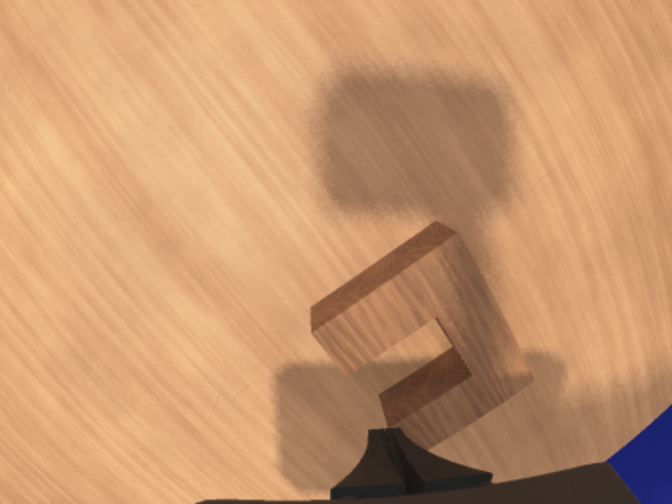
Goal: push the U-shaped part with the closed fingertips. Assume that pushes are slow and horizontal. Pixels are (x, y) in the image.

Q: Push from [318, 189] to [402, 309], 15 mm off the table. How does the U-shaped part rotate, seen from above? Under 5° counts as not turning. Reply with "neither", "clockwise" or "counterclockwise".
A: neither
